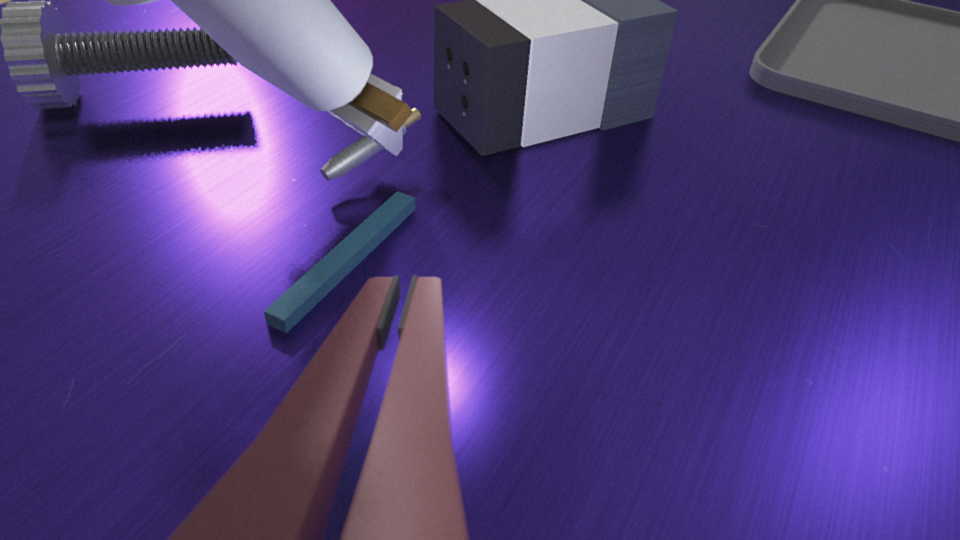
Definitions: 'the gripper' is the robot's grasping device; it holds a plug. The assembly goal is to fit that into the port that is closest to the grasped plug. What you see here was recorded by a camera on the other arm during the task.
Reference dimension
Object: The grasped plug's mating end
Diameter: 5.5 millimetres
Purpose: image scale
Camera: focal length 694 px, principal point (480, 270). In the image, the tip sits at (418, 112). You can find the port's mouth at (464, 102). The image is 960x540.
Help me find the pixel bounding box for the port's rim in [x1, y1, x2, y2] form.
[461, 95, 468, 109]

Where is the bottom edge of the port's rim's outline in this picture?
(466, 109)

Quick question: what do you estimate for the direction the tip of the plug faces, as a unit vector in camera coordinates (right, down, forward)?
[0.71, -0.58, 0.39]

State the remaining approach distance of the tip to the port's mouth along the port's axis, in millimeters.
23.8 mm

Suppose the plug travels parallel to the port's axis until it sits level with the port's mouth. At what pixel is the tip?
(465, 102)

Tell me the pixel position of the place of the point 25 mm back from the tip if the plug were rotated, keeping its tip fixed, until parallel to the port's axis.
(365, 124)

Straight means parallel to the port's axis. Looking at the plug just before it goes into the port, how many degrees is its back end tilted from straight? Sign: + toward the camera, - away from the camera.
+7°

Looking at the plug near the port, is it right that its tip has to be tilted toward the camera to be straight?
Yes

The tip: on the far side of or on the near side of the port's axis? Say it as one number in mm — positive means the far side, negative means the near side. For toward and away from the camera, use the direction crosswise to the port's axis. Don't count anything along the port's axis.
-0.3

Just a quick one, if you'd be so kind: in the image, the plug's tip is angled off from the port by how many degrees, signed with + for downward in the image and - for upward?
-18°

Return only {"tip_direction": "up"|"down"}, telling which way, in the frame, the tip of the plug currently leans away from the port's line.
{"tip_direction": "up"}
